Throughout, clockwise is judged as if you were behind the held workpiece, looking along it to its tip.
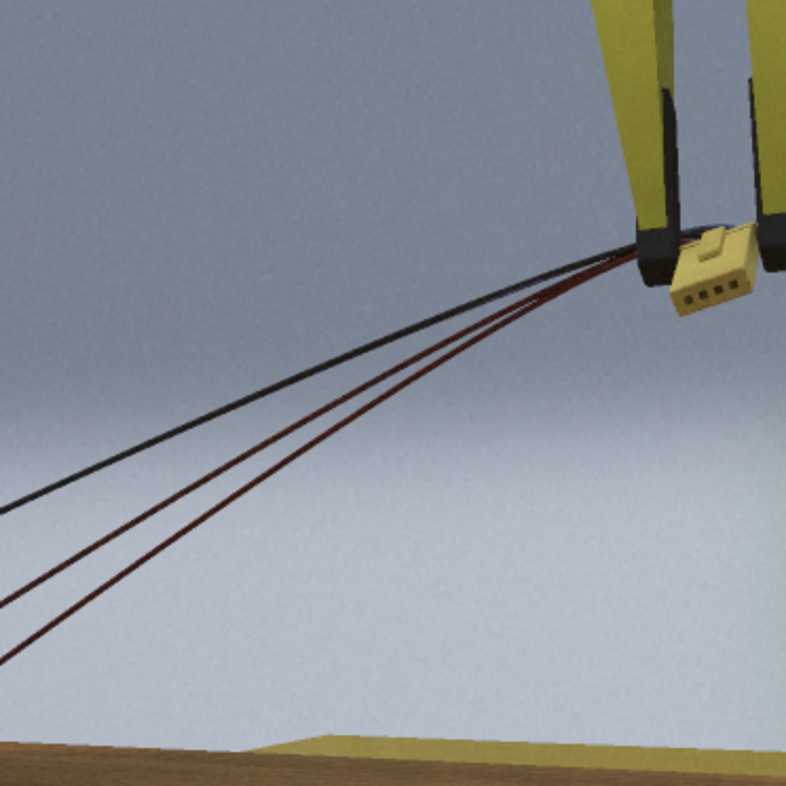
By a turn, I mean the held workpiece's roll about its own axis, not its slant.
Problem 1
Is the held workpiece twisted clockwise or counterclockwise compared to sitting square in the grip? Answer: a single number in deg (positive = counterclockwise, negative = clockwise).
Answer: -13
